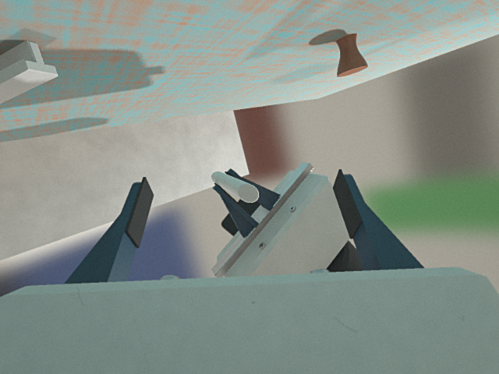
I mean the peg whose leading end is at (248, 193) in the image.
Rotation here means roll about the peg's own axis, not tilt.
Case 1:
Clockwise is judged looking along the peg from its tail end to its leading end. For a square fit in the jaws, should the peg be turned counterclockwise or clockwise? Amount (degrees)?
15° counterclockwise
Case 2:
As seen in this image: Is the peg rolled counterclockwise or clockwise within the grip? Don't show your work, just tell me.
Counterclockwise
